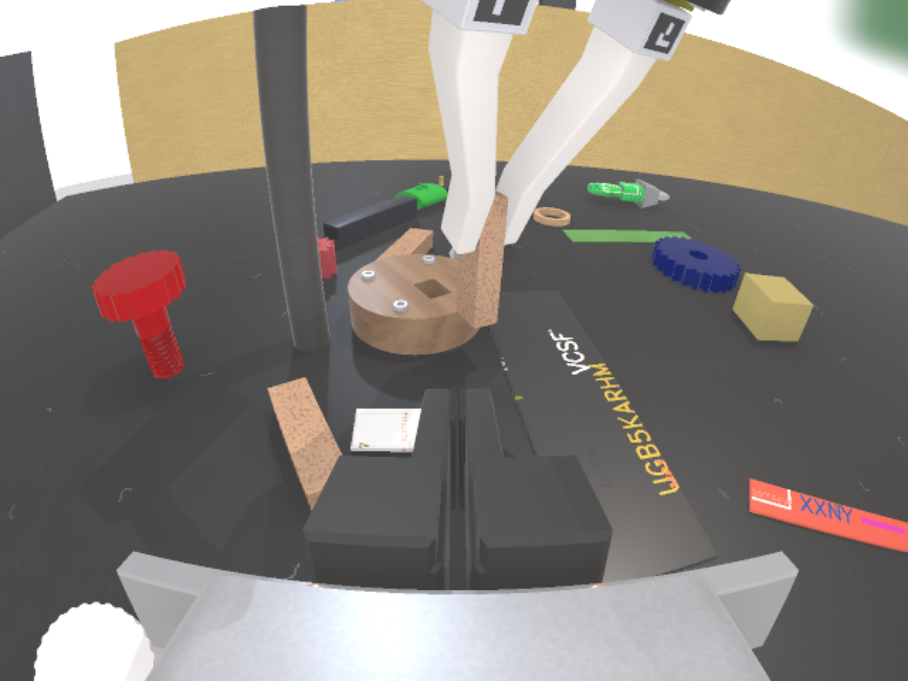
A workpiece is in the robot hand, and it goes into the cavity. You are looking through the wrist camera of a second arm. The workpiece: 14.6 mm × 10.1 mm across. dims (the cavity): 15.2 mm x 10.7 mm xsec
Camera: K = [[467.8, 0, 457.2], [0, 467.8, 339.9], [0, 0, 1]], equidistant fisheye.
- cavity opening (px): (432, 288)
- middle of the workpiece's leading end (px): (476, 317)
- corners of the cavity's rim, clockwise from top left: (412, 284), (433, 278), (452, 292), (430, 299)
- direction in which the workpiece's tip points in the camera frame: [-0.04, 0.82, 0.57]
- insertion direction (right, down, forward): [-0.03, 0.82, 0.57]
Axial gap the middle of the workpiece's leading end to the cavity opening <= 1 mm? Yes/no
yes
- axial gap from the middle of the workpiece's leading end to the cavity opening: 0.4 mm
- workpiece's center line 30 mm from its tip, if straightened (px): (480, 247)
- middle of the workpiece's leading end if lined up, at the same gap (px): (432, 287)
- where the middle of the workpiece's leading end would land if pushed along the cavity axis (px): (476, 318)
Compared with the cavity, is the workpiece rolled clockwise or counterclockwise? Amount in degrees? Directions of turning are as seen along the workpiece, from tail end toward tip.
clockwise, 7 deg
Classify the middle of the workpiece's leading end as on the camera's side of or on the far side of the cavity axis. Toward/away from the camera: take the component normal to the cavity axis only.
camera's side
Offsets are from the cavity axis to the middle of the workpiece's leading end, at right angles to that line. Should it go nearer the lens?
No
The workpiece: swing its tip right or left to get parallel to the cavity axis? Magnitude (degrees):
0 deg
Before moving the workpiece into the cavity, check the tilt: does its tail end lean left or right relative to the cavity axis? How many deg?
0 deg
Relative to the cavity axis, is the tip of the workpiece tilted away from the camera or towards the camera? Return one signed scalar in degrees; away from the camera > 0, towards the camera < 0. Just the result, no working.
0
